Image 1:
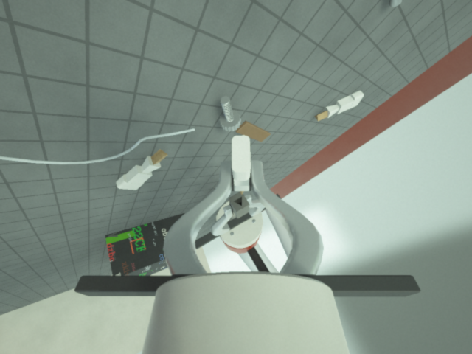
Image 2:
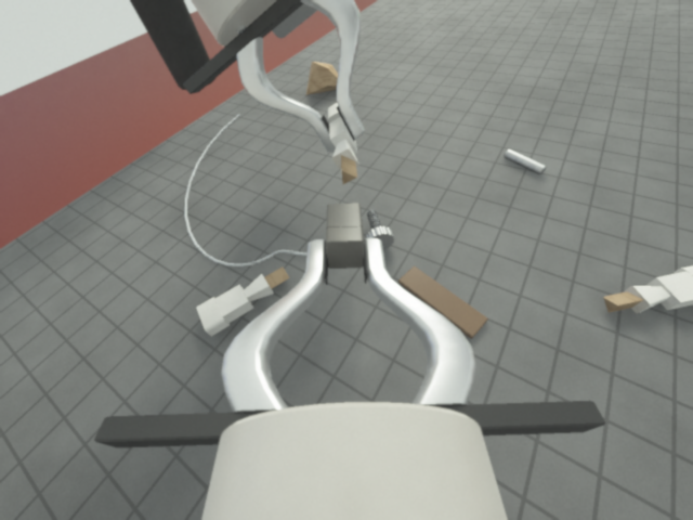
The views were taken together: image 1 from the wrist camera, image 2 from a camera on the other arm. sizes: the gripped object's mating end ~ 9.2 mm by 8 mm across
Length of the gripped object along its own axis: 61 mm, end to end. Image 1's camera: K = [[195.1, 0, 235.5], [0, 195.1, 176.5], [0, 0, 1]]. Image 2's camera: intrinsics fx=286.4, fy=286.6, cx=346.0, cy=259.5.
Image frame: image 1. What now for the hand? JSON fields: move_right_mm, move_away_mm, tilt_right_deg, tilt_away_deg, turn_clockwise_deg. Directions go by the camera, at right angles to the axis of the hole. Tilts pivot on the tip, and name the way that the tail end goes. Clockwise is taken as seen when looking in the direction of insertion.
{"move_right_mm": -3.0, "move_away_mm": 0.3, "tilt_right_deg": 0, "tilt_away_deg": 5, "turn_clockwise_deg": -30}
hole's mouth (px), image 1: (238, 201)
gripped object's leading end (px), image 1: (241, 188)
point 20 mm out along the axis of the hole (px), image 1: (238, 193)
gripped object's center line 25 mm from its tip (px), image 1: (241, 177)
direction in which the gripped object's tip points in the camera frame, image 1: [0.03, 0.37, 0.93]
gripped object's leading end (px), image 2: (347, 177)
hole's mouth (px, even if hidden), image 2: (344, 217)
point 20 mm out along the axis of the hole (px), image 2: (343, 192)
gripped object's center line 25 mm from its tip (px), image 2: (344, 151)
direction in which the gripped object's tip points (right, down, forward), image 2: [0.06, 0.79, -0.60]
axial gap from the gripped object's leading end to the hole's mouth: 30.3 mm
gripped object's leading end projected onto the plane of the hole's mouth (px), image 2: (349, 214)
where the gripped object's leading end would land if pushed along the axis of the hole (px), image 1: (242, 201)
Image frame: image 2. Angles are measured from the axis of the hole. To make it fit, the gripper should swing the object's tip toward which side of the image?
Left
